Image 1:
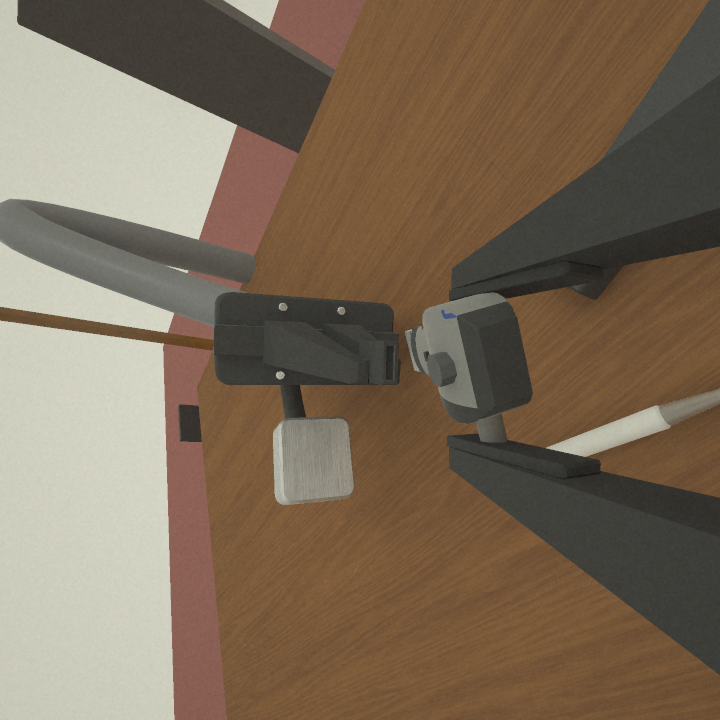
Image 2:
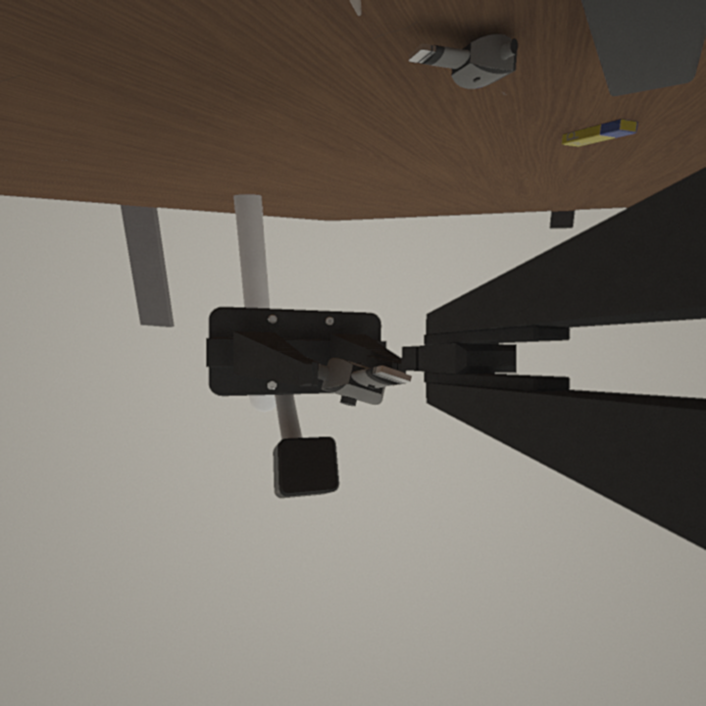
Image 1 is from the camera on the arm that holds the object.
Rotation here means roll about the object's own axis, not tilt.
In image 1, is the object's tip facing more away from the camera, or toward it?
Away
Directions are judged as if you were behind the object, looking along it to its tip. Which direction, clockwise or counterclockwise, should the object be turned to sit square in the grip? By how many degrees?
Clockwise, 17°
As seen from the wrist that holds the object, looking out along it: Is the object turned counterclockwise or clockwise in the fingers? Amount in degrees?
Counterclockwise, 17°
